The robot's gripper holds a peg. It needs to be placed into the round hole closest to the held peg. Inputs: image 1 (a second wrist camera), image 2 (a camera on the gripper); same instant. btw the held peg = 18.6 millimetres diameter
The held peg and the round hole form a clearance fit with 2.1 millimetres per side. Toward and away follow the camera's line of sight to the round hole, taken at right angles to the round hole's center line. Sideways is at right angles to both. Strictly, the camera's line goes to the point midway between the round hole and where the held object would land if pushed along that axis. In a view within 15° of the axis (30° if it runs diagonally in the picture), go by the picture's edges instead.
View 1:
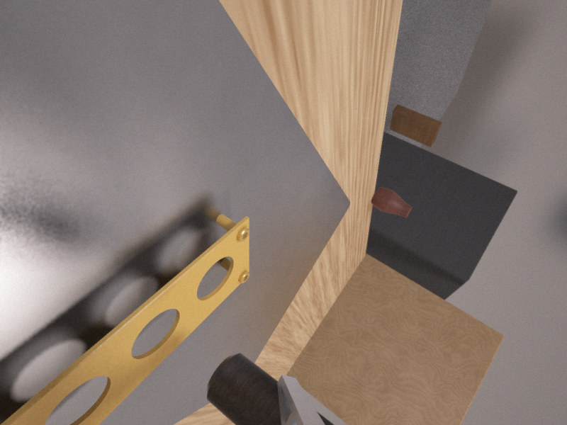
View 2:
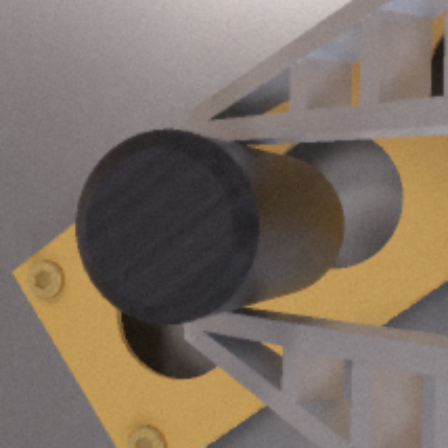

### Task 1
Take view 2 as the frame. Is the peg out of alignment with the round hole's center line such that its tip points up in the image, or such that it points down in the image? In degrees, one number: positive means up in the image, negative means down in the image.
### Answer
4
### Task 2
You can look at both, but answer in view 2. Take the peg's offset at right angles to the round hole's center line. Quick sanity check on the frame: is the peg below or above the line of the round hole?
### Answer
Below
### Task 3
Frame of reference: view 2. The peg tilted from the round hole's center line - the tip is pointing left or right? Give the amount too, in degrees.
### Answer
Left, 1°
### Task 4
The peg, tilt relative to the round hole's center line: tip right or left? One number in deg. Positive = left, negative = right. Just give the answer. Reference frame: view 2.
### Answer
1
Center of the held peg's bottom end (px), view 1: (221, 373)
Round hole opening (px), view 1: (156, 333)
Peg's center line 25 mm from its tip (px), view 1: (278, 419)
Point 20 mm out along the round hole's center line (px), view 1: (192, 366)
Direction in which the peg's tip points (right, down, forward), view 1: [-0.81, -0.43, 0.40]
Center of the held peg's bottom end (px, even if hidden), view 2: (278, 225)
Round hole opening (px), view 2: (332, 198)
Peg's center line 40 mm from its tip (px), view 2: (179, 226)
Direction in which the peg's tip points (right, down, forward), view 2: [0.32, 0.01, 0.95]
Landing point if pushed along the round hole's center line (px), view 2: (330, 236)
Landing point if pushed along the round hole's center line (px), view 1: (162, 320)
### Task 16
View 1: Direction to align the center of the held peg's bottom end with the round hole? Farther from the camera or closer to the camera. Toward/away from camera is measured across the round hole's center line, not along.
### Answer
Farther
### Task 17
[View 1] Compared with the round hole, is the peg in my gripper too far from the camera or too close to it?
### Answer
It's too close to the camera.
